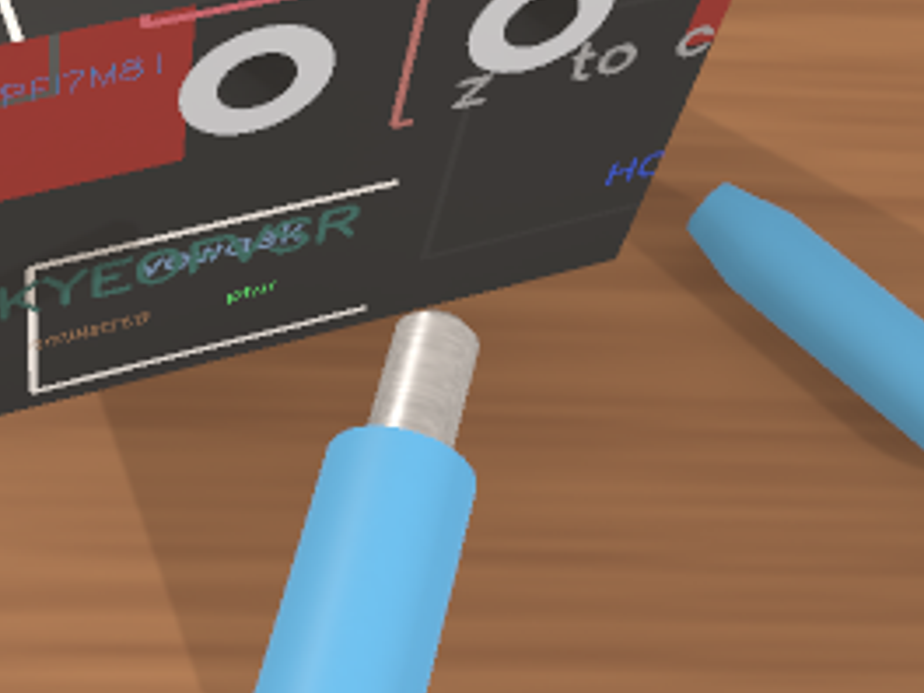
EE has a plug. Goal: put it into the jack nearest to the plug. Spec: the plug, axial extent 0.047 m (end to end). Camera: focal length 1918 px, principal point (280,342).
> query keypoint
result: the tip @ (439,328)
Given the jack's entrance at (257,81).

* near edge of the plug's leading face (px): (436,310)
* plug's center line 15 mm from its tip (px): (386,524)
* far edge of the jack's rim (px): (267,103)
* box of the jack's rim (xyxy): [216, 52, 297, 109]
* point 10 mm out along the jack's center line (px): (307,197)
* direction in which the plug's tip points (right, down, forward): [0.26, -0.80, 0.55]
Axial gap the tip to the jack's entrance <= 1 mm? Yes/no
no
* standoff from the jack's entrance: 20.2 mm
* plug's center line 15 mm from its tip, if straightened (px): (530,529)
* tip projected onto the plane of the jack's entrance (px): (331,90)
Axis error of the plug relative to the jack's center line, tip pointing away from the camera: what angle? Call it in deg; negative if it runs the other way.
+15
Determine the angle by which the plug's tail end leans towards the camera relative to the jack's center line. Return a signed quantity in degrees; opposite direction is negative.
+15
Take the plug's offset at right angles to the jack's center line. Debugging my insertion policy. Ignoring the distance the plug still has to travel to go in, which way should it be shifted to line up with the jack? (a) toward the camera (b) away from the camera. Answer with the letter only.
a
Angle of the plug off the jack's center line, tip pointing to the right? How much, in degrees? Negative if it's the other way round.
+32
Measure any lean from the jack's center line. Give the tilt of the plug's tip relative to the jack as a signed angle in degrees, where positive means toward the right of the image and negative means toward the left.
+32°
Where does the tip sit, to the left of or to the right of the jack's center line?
right
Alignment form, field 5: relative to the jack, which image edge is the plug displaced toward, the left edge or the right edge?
Right edge
